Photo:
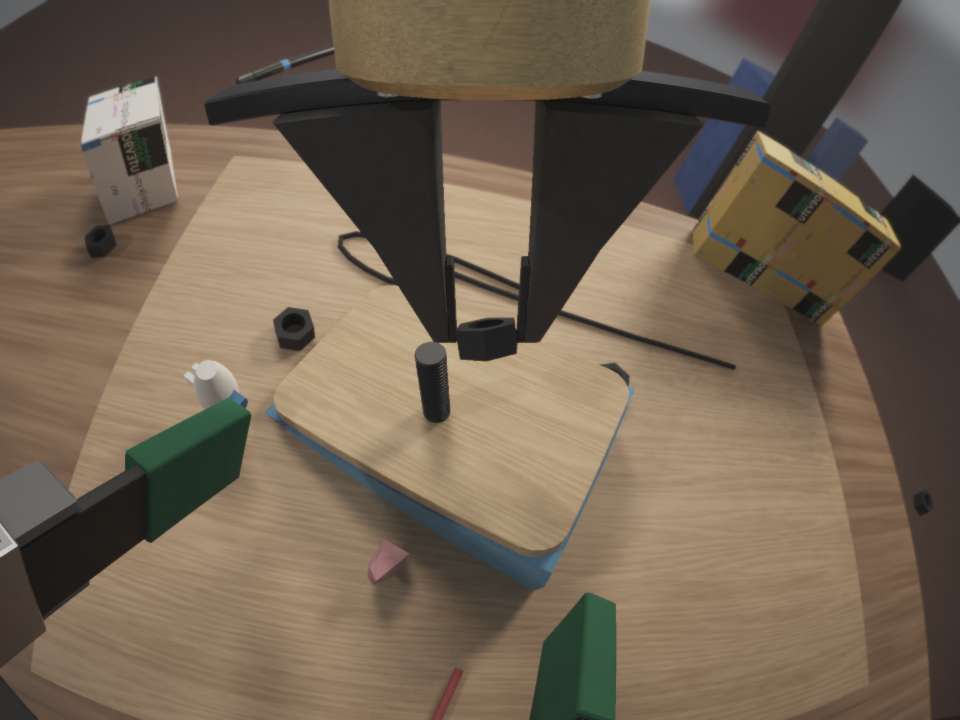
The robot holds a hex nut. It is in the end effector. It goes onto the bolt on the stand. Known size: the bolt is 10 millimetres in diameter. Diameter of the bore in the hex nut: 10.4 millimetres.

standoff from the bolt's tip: 5.7 mm
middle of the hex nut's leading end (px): (489, 352)
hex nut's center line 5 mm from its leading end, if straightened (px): (490, 340)
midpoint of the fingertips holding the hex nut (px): (486, 337)
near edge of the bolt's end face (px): (430, 364)

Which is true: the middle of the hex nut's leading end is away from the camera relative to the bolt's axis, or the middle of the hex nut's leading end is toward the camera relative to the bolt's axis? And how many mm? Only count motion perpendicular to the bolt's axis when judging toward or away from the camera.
5.8 mm toward

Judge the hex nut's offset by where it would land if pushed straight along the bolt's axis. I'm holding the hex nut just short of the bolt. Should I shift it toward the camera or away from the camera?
I should shift it away from the camera.
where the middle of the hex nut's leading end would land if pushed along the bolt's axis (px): (489, 365)
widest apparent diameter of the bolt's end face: 32 px
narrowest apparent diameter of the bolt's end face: 24 px
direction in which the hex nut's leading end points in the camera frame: [0.14, 0.95, 0.27]
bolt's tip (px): (430, 352)
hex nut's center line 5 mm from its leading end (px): (487, 335)

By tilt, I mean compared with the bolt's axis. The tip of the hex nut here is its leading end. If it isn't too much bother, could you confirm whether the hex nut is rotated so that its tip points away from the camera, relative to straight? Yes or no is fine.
No

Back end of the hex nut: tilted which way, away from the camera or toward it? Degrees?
Away from the camera, 35°
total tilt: 35°
